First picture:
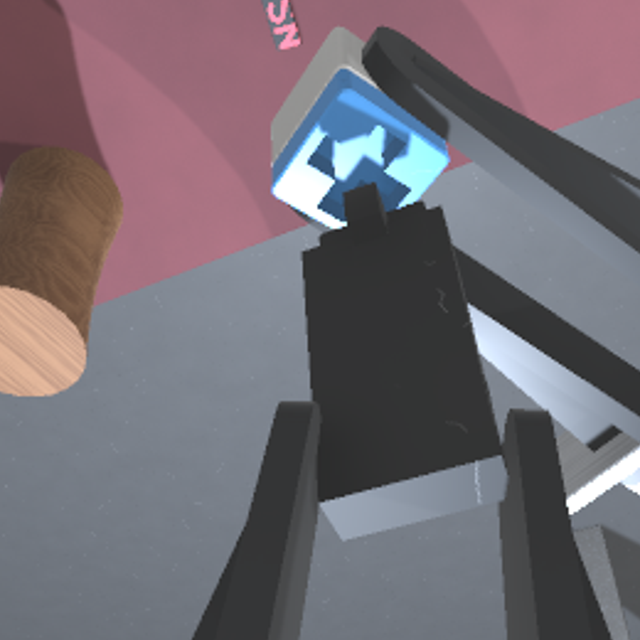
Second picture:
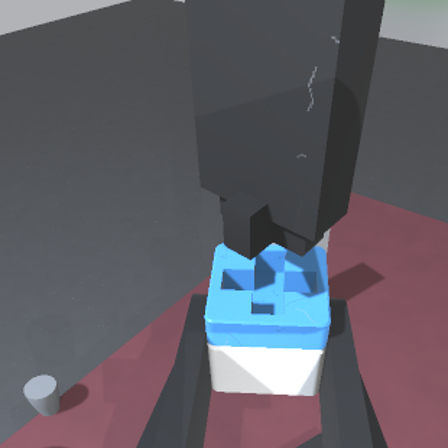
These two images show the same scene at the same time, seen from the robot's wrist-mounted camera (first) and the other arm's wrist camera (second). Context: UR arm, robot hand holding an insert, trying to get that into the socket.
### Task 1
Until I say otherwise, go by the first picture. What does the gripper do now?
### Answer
Roll the insert 35.9° counterclockwise, as seen from its rear end. Move the insert 1.5 mm left and 1.5 mm closer to the camera. Then guide it straight in.
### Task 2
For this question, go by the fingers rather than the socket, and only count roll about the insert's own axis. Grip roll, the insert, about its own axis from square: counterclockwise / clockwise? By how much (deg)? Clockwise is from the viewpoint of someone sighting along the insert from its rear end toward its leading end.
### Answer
16.9° counterclockwise
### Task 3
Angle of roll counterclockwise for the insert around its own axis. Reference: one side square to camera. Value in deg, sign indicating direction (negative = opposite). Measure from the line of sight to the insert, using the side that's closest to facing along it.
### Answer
+9.7
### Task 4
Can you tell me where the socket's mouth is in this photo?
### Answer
(359, 176)
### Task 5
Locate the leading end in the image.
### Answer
(375, 229)
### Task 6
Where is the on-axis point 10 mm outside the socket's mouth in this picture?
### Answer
(363, 209)
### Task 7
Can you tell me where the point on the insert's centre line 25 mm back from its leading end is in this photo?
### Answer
(390, 328)
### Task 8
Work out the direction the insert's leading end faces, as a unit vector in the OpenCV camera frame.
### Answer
[-0.07, -0.79, 0.60]
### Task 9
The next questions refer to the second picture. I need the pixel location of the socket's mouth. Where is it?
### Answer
(269, 280)
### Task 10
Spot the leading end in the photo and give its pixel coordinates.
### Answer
(270, 229)
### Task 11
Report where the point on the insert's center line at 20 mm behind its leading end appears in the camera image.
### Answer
(274, 117)
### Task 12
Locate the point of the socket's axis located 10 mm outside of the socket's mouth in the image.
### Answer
(270, 240)
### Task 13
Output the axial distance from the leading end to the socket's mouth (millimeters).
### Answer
14.1
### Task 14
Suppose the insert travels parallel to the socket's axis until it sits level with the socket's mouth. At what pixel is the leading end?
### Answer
(268, 287)
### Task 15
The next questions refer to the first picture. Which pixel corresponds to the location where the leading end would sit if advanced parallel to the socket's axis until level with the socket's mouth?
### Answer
(369, 182)
